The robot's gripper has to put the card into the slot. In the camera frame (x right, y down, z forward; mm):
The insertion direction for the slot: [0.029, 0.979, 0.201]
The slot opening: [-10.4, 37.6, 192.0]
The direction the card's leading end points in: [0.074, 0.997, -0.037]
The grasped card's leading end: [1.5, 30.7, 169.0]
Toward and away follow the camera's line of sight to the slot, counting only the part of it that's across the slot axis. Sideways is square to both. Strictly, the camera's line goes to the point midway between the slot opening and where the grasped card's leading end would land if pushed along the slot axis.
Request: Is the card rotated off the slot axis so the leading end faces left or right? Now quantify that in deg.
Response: Right, 2.1 degrees

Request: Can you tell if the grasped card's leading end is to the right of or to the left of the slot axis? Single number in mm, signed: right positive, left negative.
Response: +11.3

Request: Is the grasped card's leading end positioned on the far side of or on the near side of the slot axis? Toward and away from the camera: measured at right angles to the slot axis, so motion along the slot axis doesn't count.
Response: Near side

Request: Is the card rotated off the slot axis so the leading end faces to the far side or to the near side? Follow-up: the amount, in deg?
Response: Near side, 13.8 degrees
